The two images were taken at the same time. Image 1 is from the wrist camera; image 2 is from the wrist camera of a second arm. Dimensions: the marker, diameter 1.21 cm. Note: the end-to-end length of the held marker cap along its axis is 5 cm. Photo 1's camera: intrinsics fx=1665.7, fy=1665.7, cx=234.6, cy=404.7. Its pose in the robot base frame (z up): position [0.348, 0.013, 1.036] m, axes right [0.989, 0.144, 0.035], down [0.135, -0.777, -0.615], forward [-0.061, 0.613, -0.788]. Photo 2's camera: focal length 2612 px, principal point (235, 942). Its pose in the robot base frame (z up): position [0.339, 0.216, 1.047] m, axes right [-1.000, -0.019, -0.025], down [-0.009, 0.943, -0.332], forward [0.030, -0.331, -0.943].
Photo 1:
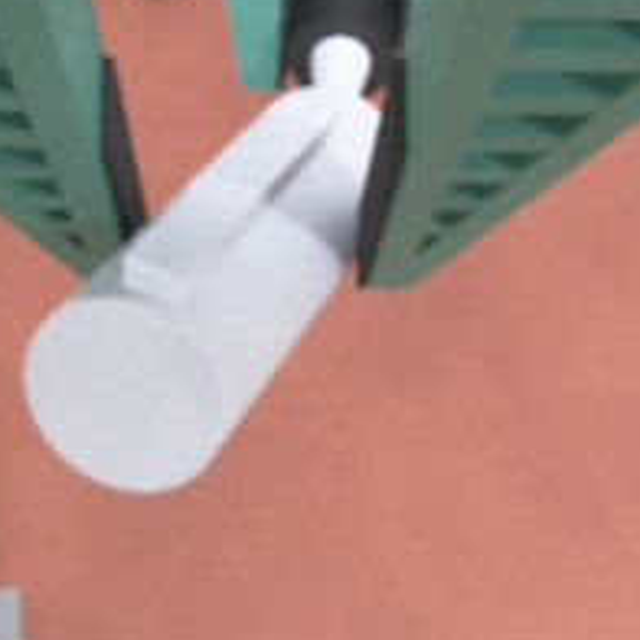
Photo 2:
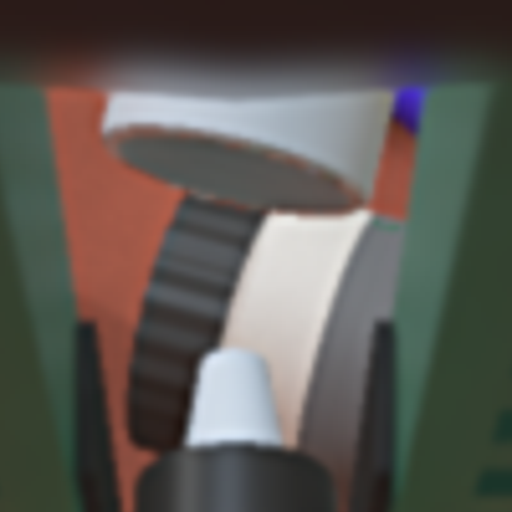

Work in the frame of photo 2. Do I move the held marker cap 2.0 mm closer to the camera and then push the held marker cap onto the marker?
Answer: Not yet. That move goes the wrong way. Swing the held marker cap's tail end 13° left and 21° farther from the camera, pivoting on its leading end. Move the held marker cap 2.0 mm farther from the camera. Then guide it straight on.
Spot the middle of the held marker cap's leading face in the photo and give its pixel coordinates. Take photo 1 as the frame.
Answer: (326, 164)
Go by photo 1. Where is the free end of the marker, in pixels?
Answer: (334, 108)
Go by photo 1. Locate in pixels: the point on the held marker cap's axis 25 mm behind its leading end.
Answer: (239, 262)
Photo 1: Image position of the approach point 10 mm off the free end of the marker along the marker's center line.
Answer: (325, 175)
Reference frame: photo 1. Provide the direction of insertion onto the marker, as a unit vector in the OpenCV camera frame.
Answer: [0.12, -0.76, 0.64]
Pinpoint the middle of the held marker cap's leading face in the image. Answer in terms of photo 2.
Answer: (234, 175)
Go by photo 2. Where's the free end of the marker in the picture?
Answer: (234, 366)
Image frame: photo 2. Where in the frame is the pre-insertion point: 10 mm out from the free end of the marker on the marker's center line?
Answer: (234, 206)
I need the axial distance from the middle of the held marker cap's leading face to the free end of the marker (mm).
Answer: 10.6
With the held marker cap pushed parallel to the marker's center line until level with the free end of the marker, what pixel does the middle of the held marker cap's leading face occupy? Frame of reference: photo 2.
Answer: (234, 347)
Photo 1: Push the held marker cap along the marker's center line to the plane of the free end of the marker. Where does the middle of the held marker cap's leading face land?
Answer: (335, 92)
